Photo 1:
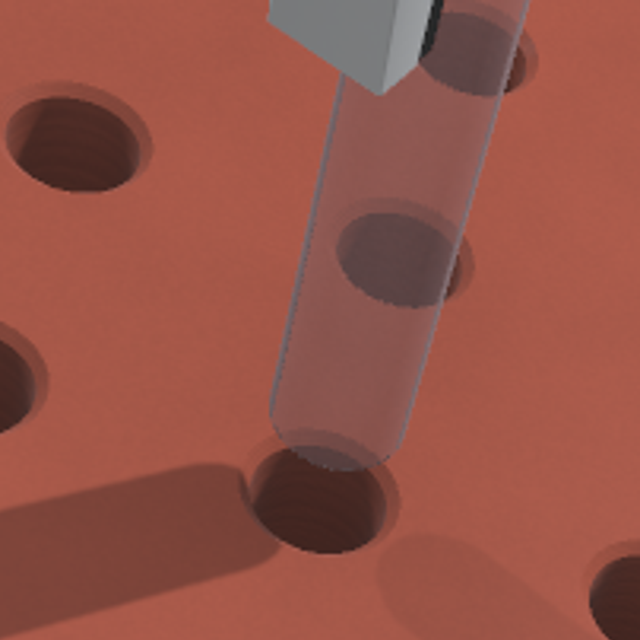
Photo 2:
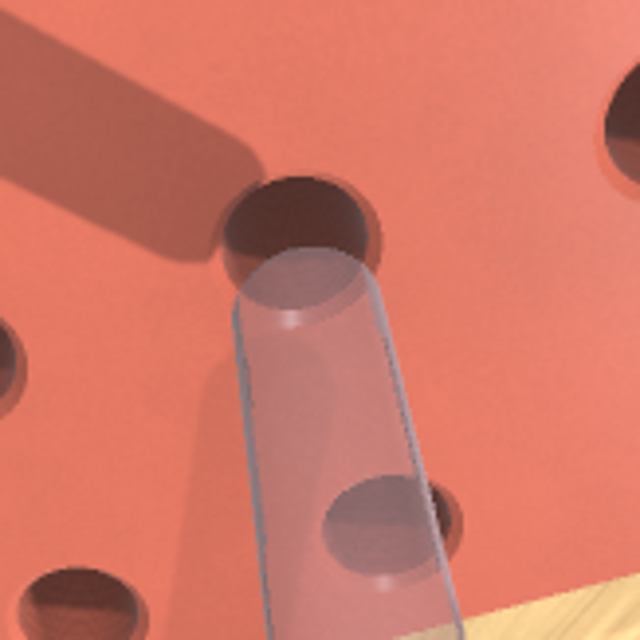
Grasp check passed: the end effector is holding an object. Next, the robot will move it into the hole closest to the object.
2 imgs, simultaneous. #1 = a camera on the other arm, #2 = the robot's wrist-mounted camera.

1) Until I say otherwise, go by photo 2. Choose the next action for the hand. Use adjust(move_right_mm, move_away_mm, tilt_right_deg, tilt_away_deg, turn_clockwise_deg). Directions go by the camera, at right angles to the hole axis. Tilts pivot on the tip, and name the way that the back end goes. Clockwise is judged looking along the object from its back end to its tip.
adjust(-0.1, 0.2, 0, 0, 0)
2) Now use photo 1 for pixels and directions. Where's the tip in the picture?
(336, 422)
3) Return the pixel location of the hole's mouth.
(320, 492)
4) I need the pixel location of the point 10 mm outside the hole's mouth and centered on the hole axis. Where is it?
(335, 434)
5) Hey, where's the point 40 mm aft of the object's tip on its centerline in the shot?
(405, 147)
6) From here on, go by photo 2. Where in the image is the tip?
(306, 309)
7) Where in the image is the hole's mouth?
(295, 251)
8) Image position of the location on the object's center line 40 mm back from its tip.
(352, 574)
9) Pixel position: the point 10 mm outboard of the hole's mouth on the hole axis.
(304, 302)
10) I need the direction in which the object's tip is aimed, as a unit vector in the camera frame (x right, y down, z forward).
[0.00, -0.68, 0.73]
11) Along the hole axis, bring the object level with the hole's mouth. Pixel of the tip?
(295, 249)
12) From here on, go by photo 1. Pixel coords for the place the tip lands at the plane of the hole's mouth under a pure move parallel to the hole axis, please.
(318, 490)
